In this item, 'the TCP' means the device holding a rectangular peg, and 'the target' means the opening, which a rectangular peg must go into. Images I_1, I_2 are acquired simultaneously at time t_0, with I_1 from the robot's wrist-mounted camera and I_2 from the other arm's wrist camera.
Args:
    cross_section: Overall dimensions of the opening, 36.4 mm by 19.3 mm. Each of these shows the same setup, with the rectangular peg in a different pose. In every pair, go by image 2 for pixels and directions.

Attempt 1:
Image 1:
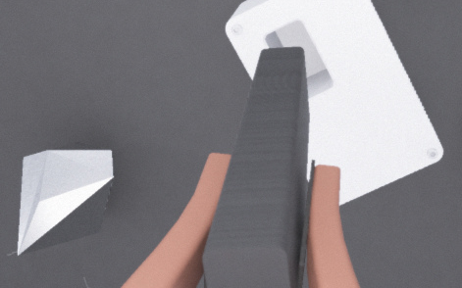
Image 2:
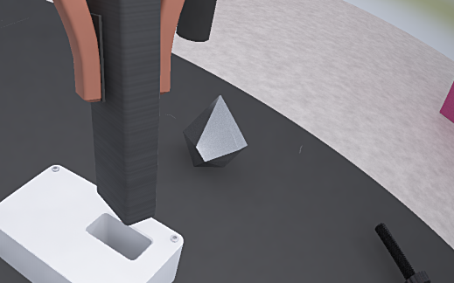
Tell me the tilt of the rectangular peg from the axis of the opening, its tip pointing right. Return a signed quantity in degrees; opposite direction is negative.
3
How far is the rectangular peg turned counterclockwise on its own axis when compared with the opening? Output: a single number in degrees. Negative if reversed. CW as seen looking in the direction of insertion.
-23
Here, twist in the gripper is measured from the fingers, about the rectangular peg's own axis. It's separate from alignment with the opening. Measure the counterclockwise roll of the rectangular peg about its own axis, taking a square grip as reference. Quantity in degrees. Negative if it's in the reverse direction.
9
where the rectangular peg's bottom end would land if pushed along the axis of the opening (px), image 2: [123, 227]

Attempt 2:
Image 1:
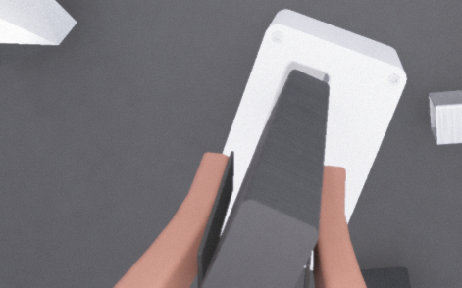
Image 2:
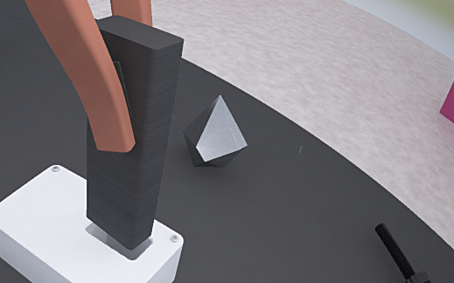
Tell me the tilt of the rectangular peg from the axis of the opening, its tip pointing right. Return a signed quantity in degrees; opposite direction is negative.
-2
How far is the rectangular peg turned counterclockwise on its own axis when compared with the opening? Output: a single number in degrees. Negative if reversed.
-4
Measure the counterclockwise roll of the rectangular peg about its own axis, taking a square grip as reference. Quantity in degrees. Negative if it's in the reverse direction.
-19
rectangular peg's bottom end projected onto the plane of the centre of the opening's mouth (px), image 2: [118, 234]
